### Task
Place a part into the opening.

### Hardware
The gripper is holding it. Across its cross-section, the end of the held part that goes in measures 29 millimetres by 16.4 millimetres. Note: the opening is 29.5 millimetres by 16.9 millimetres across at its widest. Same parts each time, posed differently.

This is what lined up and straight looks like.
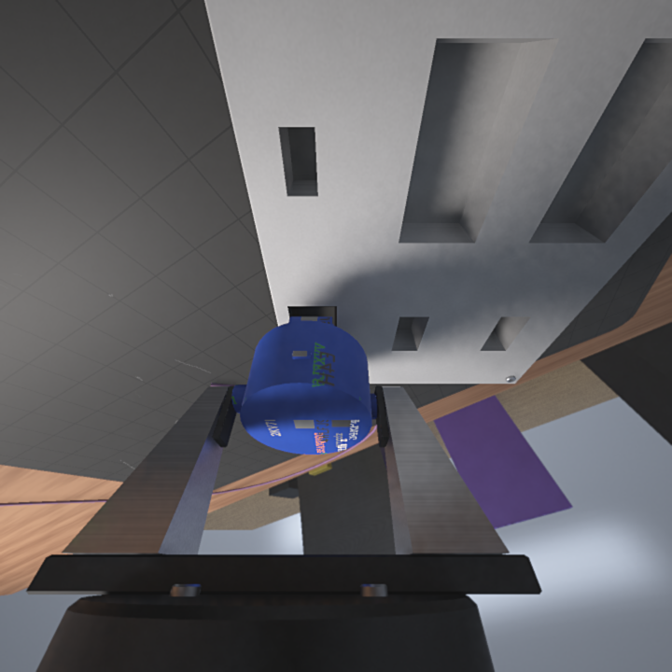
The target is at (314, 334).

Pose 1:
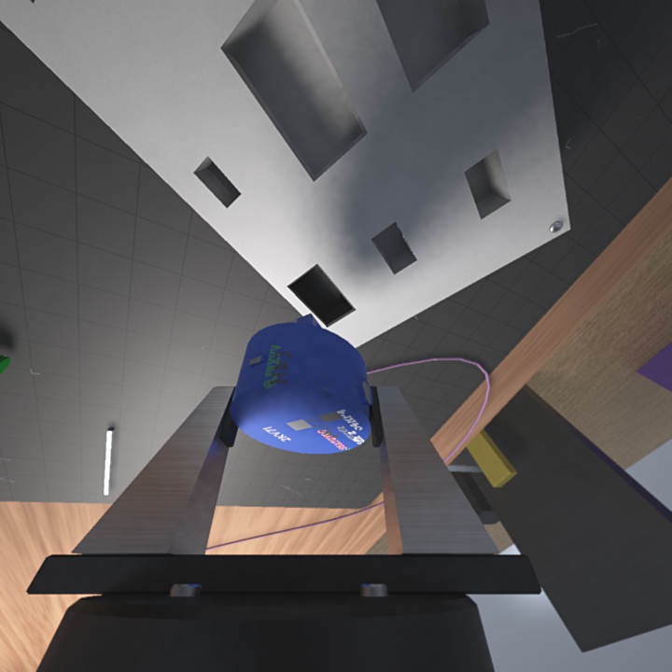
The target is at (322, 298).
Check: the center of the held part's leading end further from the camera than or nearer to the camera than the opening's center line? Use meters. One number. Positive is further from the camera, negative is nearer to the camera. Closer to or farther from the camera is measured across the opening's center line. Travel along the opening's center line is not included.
0.0035
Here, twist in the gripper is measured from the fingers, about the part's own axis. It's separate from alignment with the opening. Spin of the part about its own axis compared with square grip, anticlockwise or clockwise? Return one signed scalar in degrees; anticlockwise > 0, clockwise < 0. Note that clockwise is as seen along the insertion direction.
26
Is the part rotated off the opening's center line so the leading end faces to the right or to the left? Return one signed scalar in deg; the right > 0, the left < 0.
1
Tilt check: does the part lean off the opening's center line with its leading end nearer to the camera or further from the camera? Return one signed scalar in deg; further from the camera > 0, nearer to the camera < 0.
-7
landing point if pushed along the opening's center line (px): (314, 304)

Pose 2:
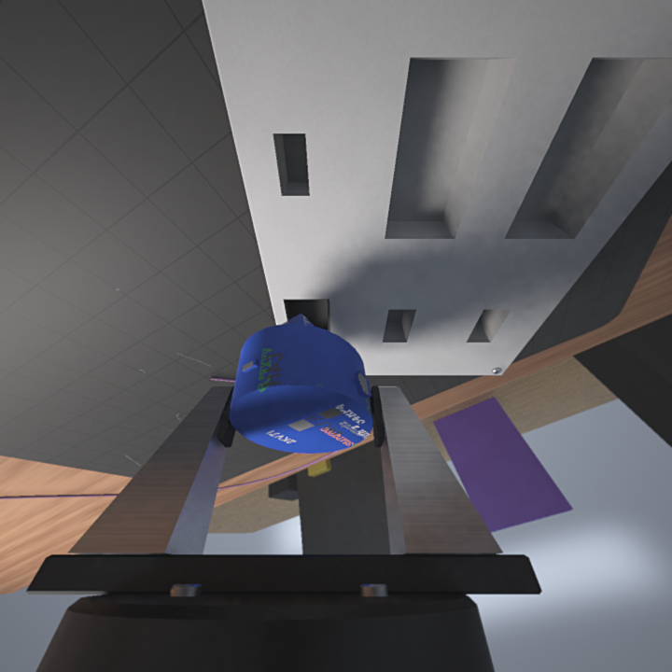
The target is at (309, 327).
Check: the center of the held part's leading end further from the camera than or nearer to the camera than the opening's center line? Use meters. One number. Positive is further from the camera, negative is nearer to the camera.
-0.0020
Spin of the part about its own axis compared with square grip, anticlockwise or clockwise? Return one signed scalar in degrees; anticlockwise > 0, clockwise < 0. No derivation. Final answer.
32
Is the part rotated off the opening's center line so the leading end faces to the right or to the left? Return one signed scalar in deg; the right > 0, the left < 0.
-4
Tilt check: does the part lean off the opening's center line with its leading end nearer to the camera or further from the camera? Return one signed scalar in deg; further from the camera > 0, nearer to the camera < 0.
1
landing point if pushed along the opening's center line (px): (308, 323)

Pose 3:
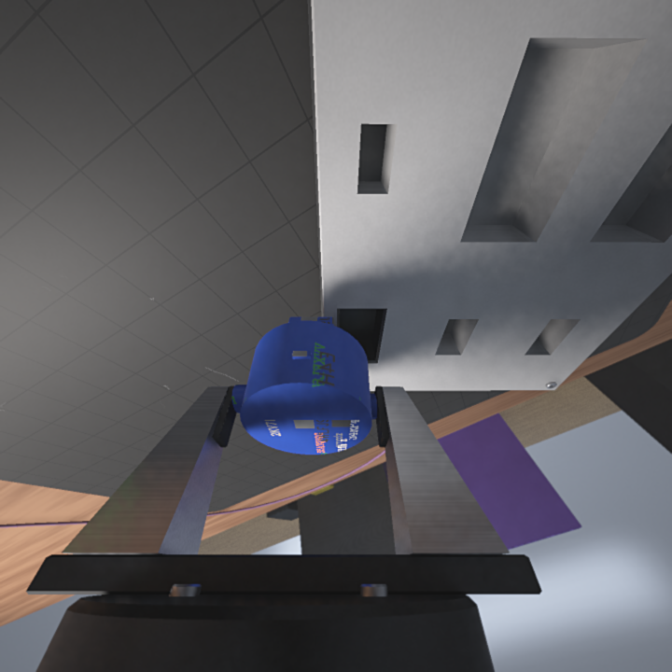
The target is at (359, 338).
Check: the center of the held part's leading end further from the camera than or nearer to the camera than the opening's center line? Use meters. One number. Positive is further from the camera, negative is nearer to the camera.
0.0003
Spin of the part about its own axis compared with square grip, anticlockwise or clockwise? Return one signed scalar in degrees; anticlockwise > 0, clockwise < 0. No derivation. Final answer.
0
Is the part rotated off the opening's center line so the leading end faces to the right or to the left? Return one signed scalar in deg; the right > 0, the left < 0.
1
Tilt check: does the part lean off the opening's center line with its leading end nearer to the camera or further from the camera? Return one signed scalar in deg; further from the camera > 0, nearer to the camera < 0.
-3
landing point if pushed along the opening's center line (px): (314, 339)

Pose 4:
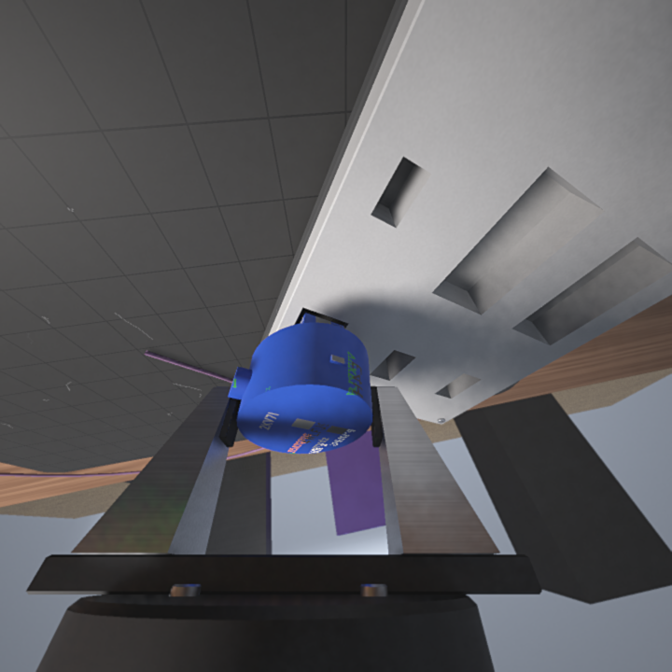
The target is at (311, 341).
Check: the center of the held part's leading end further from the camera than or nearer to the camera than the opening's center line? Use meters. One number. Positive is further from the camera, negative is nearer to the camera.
0.0001
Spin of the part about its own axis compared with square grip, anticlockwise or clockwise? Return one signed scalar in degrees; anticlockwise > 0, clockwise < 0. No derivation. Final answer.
-26
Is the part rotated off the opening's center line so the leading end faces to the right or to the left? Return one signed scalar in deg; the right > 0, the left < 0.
0
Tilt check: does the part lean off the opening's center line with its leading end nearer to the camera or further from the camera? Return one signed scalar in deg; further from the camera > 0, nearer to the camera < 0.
0
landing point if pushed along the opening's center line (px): (311, 341)

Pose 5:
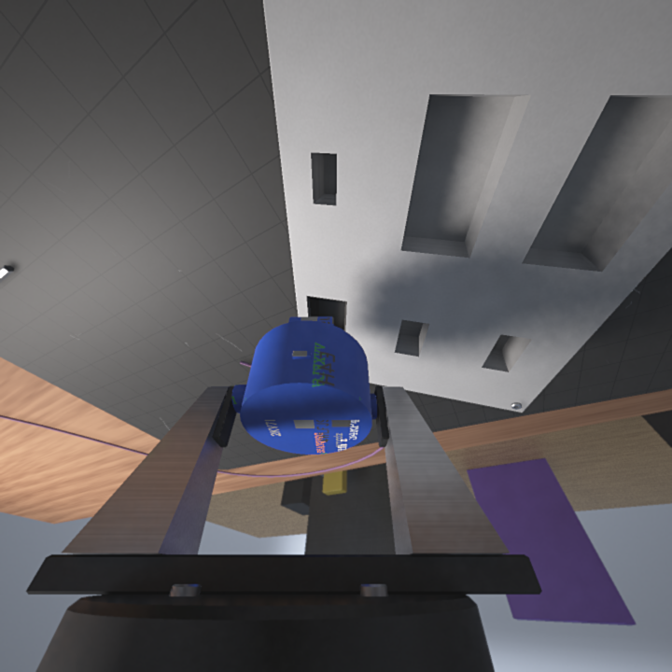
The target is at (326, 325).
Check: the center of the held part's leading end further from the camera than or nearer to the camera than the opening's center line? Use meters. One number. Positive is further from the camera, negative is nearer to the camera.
-0.0067
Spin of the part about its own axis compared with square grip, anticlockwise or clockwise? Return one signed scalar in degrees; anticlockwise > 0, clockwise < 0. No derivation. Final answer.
0
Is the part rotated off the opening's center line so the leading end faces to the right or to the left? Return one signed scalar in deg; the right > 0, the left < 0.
-14
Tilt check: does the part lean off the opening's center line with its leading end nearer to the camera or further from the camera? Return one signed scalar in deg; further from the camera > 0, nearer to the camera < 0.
0
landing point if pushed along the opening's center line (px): (326, 313)

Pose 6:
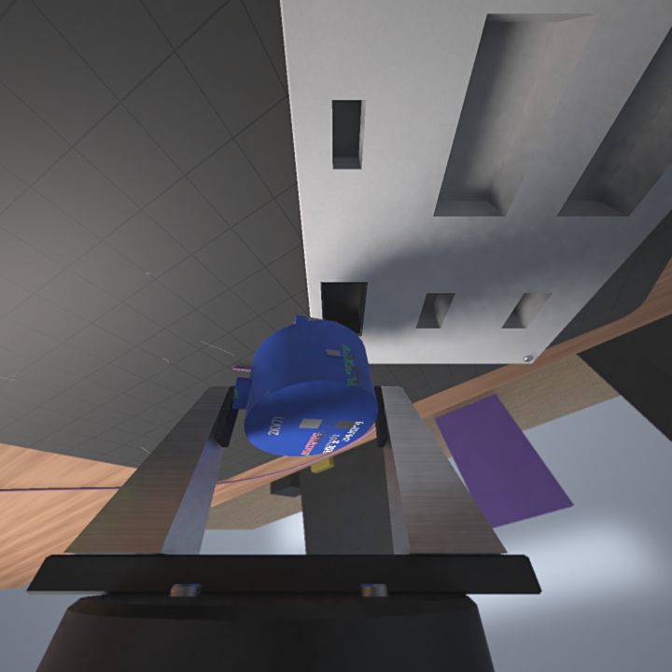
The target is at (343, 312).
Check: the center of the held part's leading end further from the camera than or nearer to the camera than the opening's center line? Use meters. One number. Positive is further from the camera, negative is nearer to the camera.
0.0051
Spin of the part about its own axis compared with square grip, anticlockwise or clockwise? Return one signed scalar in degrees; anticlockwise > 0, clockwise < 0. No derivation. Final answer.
-19
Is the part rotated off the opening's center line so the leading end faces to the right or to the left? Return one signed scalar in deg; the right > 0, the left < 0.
-6
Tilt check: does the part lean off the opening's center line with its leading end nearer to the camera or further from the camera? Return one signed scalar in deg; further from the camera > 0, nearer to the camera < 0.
1
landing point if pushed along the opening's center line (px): (310, 319)

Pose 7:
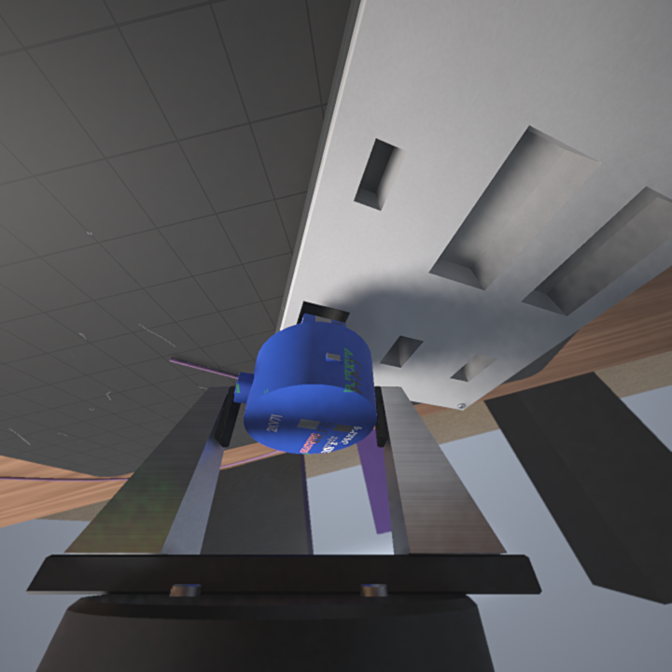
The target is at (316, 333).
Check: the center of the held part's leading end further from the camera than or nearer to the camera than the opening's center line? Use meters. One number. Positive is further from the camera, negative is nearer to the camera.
0.0000
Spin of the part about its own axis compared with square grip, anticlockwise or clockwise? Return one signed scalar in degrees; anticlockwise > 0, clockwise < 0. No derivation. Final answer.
-18
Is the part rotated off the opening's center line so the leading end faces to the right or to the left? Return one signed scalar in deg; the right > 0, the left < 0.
0
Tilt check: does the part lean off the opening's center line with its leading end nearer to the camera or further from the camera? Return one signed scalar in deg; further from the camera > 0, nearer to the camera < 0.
0
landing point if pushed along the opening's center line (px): (316, 333)
